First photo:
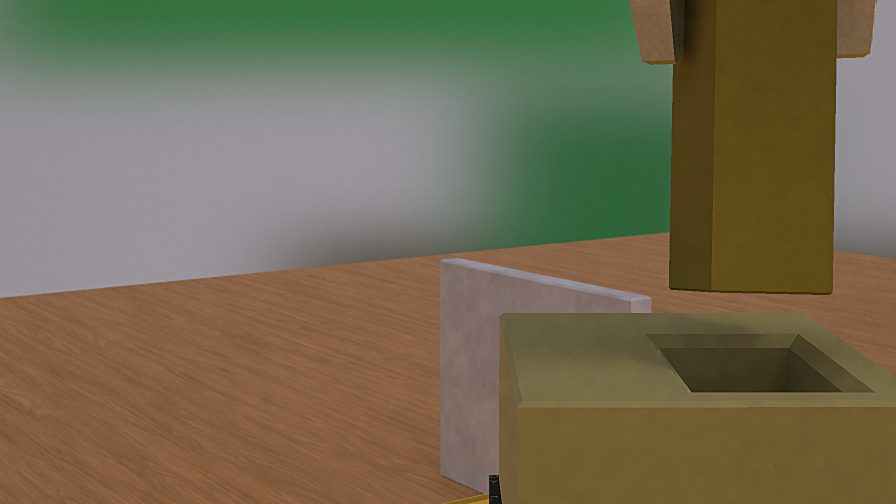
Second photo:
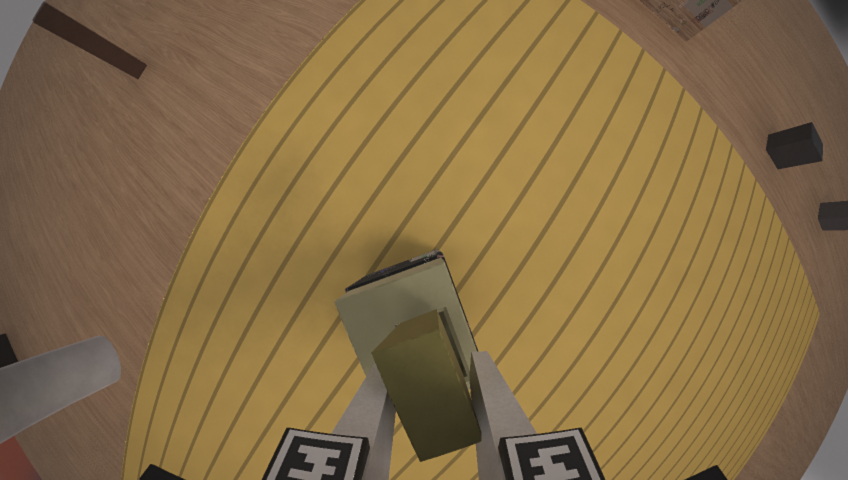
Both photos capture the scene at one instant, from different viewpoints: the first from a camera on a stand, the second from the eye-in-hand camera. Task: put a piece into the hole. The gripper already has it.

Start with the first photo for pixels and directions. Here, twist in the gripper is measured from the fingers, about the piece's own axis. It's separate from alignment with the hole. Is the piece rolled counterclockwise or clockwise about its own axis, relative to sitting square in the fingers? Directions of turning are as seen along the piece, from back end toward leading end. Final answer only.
counterclockwise
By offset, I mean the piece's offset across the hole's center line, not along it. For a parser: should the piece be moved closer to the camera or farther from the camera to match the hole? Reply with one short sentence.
It should be moved closer to the camera.
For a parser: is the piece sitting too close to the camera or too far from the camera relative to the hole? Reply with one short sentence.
It is too far from the camera.
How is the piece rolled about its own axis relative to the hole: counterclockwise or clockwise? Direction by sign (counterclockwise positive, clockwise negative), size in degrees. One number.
1
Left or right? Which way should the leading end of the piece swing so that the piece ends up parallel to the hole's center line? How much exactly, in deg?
1 degree left
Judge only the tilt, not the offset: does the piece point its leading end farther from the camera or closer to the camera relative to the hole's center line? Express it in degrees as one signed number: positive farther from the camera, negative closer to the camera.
-9
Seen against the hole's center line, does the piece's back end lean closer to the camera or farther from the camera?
farther
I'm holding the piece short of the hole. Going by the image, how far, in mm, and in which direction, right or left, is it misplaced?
1 mm, left
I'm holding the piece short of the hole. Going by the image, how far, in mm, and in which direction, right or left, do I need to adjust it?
1 mm, right
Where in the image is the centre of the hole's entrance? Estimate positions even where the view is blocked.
[748, 360]
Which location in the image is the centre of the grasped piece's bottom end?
[744, 292]
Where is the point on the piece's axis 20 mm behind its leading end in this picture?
[746, 164]
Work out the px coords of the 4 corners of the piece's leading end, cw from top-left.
[668, 289], [772, 292], [832, 295], [711, 292]
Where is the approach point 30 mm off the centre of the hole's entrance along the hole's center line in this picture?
[754, 163]
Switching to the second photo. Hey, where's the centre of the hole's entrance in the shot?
[434, 353]
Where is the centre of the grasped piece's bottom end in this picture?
[431, 348]
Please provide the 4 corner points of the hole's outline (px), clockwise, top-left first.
[399, 327], [443, 311], [468, 377], [426, 391]
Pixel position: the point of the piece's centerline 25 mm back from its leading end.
[431, 361]
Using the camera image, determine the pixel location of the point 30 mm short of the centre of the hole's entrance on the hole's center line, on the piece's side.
[437, 379]
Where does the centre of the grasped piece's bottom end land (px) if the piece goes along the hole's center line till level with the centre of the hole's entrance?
[431, 342]
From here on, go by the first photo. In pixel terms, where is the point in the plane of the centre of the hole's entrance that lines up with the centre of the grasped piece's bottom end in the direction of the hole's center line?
[742, 351]
